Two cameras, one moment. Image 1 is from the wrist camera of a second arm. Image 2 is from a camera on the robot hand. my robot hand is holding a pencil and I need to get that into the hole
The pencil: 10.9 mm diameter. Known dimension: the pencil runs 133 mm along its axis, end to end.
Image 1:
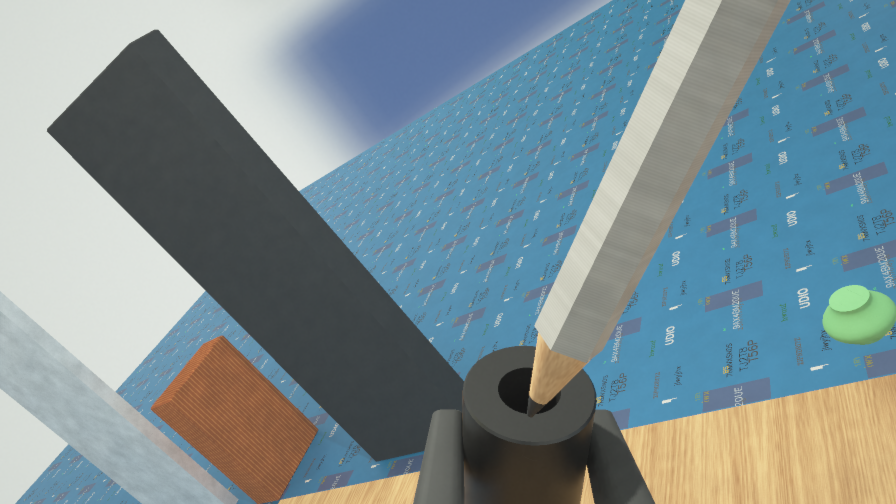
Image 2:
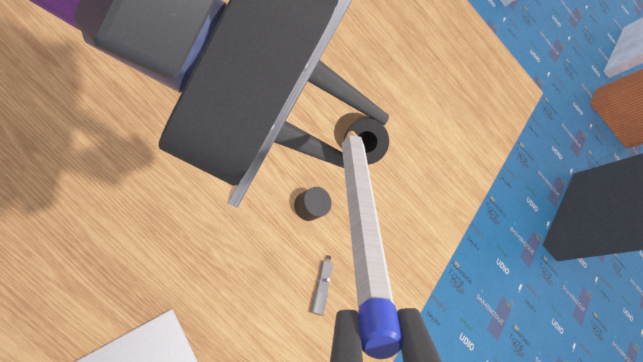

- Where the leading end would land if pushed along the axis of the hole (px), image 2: x=349, y=129
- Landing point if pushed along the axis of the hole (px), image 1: x=527, y=441
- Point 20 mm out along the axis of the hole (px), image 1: x=536, y=304
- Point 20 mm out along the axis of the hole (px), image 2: x=374, y=148
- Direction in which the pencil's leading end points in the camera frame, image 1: [-0.30, 0.83, 0.47]
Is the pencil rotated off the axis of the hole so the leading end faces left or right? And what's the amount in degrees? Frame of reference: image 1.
Left, 17°
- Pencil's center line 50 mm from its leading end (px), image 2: x=358, y=182
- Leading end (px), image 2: x=350, y=130
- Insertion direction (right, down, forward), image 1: [0.01, 0.83, 0.56]
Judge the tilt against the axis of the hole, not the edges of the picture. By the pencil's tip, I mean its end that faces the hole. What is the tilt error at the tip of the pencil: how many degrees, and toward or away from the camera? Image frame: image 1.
8° toward the camera
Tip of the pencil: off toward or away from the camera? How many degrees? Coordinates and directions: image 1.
Toward, 8°
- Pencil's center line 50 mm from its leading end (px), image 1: x=670, y=134
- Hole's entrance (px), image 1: x=529, y=390
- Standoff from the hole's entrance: 6.4 mm
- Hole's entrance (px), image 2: x=366, y=142
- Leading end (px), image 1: x=529, y=414
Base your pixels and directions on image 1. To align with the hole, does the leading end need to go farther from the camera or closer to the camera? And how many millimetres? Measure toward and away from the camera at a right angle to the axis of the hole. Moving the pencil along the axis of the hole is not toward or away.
Farther, 11.5 mm
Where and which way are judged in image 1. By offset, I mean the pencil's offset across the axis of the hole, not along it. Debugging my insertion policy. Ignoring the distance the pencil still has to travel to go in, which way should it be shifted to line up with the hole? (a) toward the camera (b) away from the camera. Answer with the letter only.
b
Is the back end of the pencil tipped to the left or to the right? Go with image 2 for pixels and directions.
left
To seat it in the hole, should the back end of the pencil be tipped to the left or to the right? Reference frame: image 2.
right
